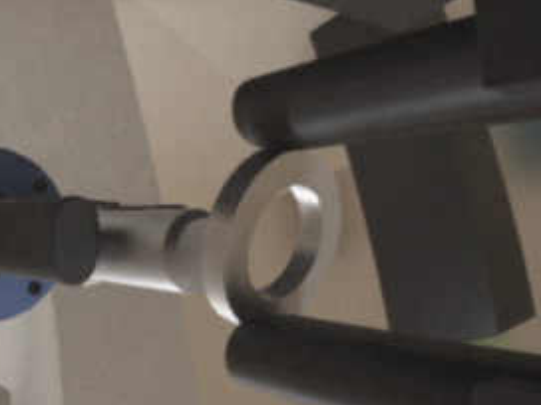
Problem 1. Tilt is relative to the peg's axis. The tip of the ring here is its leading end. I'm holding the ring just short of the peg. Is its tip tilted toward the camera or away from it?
Toward the camera.
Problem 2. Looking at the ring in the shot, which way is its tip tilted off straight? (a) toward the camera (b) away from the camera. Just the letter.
a
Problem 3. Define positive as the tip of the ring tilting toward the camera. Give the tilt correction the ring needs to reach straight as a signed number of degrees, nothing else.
-7.0
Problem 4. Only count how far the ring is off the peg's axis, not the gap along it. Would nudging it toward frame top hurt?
Yes
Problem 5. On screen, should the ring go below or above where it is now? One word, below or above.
below
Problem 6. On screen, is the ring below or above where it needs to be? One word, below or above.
above
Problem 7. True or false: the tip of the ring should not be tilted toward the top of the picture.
True
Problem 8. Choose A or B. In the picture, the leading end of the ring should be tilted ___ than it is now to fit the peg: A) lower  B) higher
A
